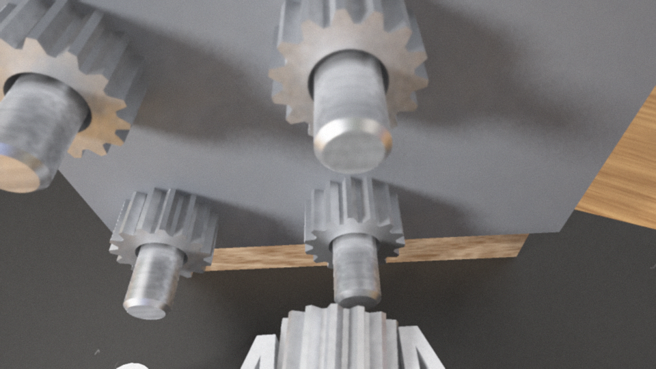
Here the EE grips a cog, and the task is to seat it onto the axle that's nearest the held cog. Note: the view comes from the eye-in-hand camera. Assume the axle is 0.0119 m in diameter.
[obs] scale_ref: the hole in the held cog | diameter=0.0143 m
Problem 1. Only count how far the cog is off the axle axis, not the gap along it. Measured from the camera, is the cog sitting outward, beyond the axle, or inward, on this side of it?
Inward

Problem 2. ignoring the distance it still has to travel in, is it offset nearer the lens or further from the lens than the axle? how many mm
nearer the lens, 2 mm

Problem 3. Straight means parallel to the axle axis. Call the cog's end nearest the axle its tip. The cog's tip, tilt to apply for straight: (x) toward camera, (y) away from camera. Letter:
y

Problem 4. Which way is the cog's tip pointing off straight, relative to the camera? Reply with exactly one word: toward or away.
toward

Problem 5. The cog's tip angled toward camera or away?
toward

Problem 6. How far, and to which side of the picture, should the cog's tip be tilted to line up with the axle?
4° to the left

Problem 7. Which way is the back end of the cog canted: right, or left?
It's canted left.

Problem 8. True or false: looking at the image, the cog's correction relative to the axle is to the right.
True

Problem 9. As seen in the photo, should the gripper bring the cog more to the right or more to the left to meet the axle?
It should bring it more to the right.

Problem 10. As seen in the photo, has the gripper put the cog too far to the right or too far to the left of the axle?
It has put it too far to the left.
